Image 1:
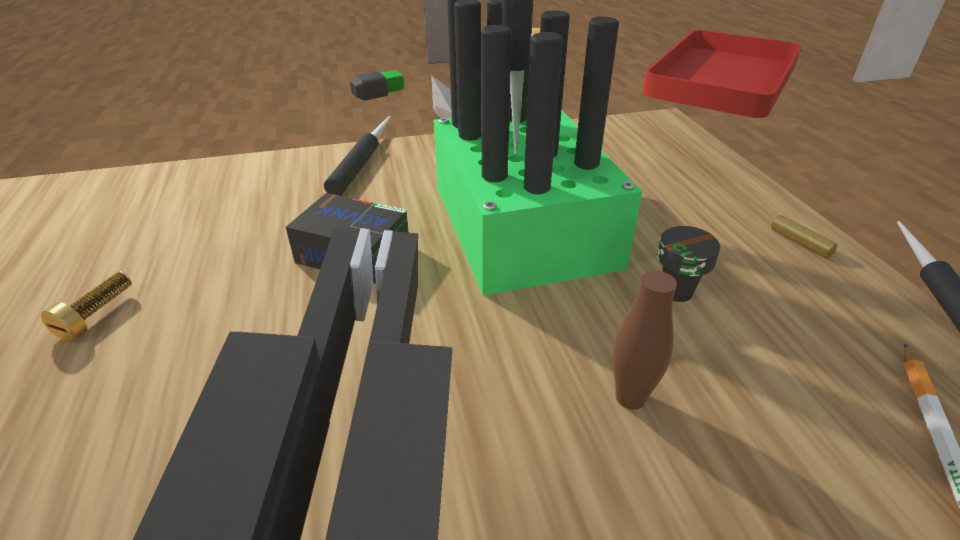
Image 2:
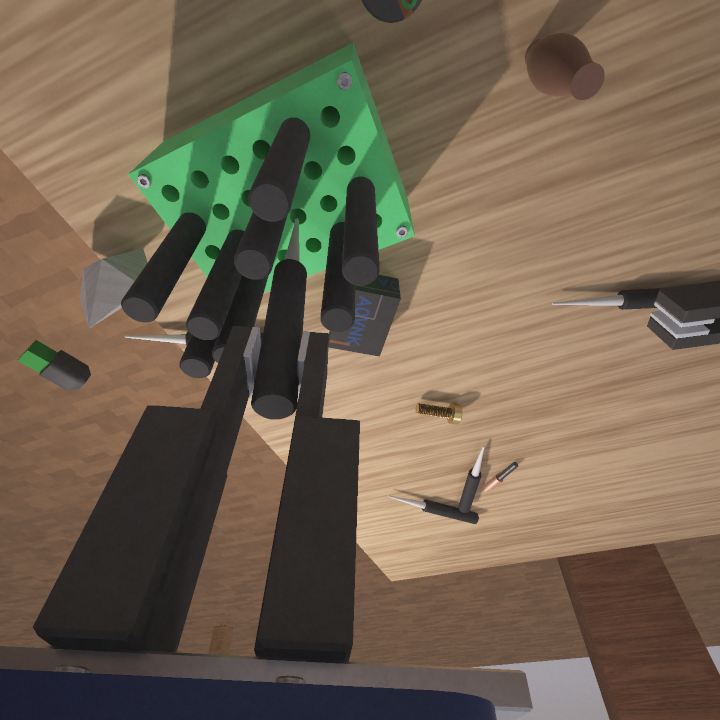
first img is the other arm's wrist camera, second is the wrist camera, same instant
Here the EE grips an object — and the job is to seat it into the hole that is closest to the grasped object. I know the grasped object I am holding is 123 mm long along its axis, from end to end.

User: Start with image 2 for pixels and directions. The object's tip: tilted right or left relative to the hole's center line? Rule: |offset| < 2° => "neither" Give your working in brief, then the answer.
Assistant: Tip at (297, 219)
50 mm back along its center line: (290, 274)
If it were straight, that would be at (284, 272)
The difference has a component of 6.4 px right
At about 2.41 px/mm, that's 6.4 / 2.41 = 2.7 mm
Its rear end leans asin(2.7 / 50) = 3° that way, so its tip points left
=> left

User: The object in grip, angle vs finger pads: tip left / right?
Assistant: left

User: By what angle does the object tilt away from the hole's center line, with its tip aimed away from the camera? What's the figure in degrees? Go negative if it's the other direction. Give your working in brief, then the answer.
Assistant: If it were straight, the object would be seen about 26° from end-on
It's seen about 27° from end-on
Its rear end leans 27 - 26 = 1° farther from the camera, so its tip points closer to the camera
=> -1
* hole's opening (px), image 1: (515, 158)
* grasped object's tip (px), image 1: (516, 152)
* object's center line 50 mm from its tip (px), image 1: (516, 62)
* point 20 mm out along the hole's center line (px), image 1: (517, 124)
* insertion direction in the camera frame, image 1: [0.00, 0.79, 0.61]
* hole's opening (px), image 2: (298, 216)
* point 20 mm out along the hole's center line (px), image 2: (293, 234)
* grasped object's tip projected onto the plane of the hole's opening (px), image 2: (297, 216)
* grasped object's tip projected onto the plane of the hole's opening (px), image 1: (515, 158)

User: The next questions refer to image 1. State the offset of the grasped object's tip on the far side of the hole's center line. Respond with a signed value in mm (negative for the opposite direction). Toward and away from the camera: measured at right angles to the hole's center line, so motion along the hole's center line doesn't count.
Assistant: 0.0
